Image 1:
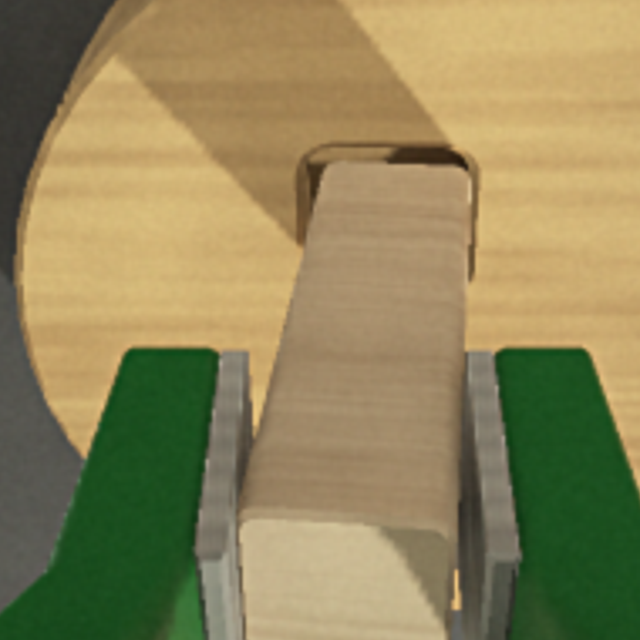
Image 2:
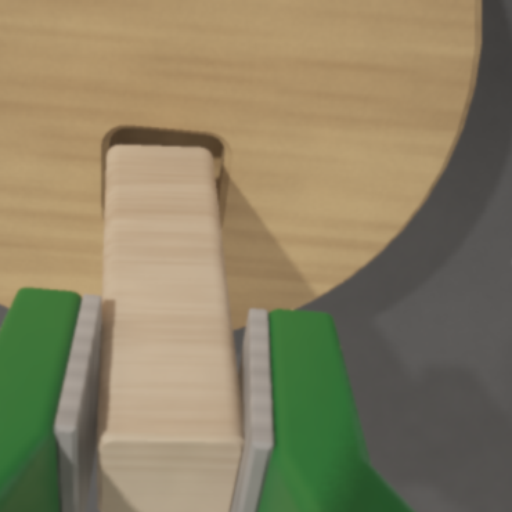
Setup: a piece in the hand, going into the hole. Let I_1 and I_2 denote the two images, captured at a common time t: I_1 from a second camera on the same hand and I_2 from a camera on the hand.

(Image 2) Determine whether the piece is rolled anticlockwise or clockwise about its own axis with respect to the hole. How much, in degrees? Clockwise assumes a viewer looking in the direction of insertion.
0°
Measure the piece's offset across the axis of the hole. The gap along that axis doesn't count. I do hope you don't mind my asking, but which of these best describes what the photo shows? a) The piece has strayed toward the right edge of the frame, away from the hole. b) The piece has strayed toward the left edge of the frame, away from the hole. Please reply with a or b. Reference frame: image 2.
b
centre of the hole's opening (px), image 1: (386, 224)
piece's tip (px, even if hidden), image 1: (395, 226)
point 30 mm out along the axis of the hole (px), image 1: (393, 379)
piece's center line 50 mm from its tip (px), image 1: (353, 528)
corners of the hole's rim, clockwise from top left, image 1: (305, 152), (470, 152), (463, 291), (308, 291)
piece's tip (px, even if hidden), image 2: (158, 189)
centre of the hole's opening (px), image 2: (164, 185)
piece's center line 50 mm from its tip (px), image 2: (166, 430)
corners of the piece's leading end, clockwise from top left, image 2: (110, 145), (209, 149), (201, 229), (110, 226)
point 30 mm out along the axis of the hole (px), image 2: (150, 311)
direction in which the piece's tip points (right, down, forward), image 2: [-0.03, -0.76, 0.65]
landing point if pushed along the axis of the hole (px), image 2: (158, 186)
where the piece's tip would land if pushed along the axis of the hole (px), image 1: (395, 222)
